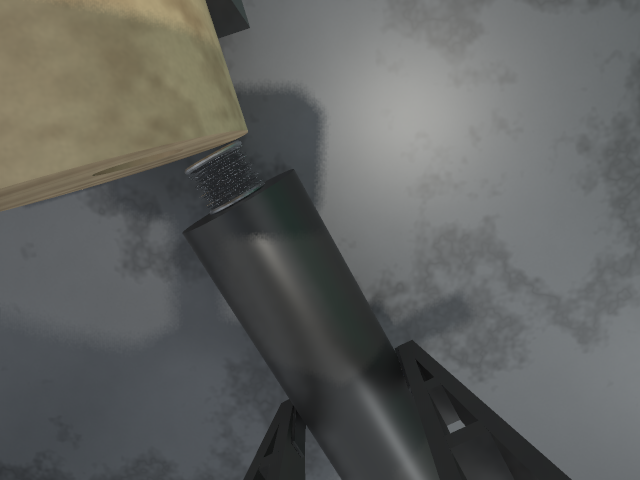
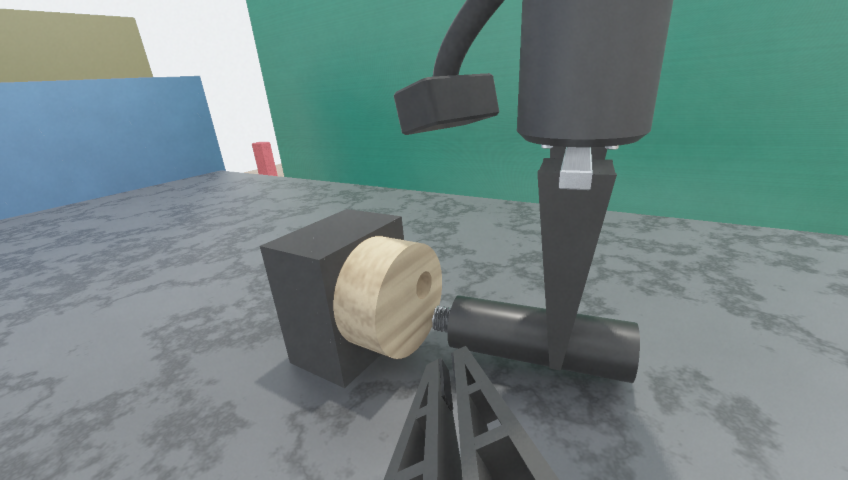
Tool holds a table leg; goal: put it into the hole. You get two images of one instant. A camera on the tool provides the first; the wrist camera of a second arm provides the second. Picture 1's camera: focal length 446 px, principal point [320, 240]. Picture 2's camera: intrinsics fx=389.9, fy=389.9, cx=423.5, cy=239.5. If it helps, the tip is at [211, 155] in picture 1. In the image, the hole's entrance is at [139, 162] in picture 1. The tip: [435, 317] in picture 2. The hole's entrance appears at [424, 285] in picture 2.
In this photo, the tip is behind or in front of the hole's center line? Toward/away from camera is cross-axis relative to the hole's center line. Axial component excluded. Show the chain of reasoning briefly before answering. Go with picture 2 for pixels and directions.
Picture 2: tip at [435, 317], hole at [424, 285]
Picture 1: tip at [211, 155], hole at [139, 162]
Let g be the gap along the axis, d the offset away from picture 2's camera, and s the offset downward in picture 2
s ≈ 17.0 mm
In picture 2 it looks 11.6 mm out along the axis: 0.86 g + 0.51 d - 0.02 s = 11.6
In picture 1 it looks 16.2 mm across the axis (right is positive): 0.97 d - 0.24 s = 16.2
Solving: g = 1.5 mm, d = 20.9 mm
=> Behind

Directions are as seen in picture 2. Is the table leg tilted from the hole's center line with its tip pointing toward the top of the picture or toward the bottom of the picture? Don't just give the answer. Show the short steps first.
Tip at [435, 317]
50 mm back along its center line: [517, 332]
If it were straight, that would be at [512, 339]
The difference has a component of 8.1 px toward the top of the picture
At about 1.8 px/mm, that's 8.1 / 1.8 = 4.5 mm
Its back end leans asin(4.5 / 50) = 5° that way, so its tip points toward the bottom of the picture
=> Down

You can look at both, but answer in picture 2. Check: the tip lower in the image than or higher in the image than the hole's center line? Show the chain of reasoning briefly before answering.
Tip at [435, 317], hole at [424, 285]
Gap along the axis ≈ 1.7 mm
Pushed straight in, it lands at [433, 317]
Its miss has a component of 28.4 px toward the bottom of the picture
Scale that way ≈ 1.67 px/mm
Offset = 28.4 / 1.67 = 17.0 mm
=> Lower

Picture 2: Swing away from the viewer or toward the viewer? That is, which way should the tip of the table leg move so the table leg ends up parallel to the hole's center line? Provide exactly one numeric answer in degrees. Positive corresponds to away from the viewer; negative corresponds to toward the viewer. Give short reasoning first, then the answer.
If it were straight, the table leg would be seen about 62° from end-on
It's seen about 73° from end-on
Its back end leans 73 - 62 = 11° away from the viewer, so its tip points toward the viewer
=> +11

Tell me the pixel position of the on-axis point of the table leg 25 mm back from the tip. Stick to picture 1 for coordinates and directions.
[264, 242]

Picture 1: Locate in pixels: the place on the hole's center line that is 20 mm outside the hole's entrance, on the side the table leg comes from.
[177, 262]

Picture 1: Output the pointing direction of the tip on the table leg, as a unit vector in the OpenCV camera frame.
[-0.48, -0.85, -0.23]

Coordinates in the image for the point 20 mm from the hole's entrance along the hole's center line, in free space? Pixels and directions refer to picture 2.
[454, 292]

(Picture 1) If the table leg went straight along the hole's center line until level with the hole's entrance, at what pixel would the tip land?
[209, 148]
